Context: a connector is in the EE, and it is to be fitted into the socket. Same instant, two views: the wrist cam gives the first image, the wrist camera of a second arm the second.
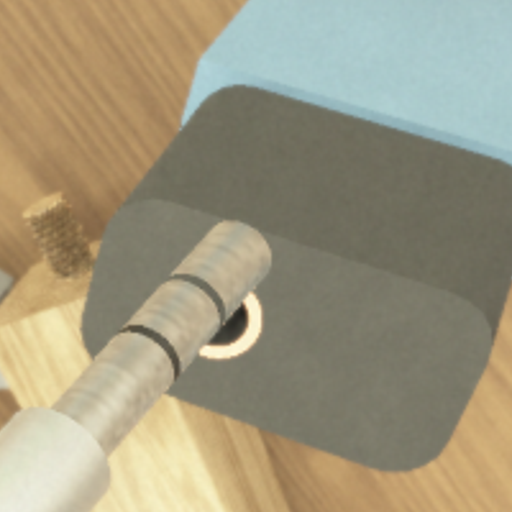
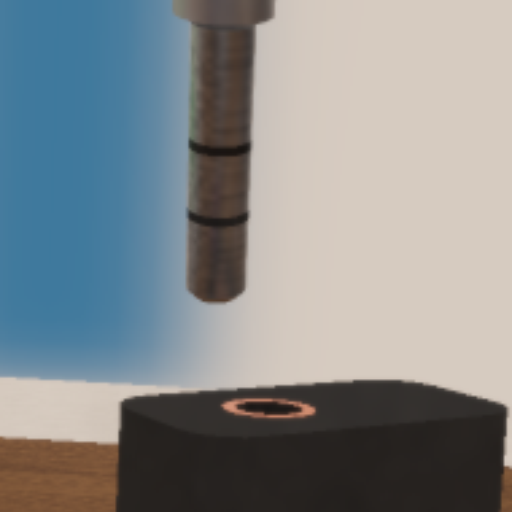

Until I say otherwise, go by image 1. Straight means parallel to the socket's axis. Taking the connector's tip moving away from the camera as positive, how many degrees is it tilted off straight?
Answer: -18°

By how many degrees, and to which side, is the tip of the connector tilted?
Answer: 8° to the right

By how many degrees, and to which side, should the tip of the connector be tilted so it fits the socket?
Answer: 8° to the left

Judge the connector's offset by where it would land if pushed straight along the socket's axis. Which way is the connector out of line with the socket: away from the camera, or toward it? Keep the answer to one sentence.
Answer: It is out of line toward the camera.

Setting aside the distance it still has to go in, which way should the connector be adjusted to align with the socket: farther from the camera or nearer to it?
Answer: Farther
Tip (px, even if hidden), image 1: (244, 245)
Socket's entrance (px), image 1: (215, 316)
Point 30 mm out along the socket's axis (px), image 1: (124, 470)
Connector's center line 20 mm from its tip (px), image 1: (125, 380)
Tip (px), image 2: (215, 294)
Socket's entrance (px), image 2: (269, 408)
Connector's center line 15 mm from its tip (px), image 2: (219, 160)
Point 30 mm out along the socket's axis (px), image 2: (285, 99)
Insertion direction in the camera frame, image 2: [-0.05, 0.99, 0.11]
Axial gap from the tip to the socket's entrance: 10 mm
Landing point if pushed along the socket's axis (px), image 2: (211, 384)
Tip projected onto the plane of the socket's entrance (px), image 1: (270, 203)

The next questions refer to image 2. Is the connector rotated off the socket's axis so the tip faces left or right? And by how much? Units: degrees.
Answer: Right, 1°
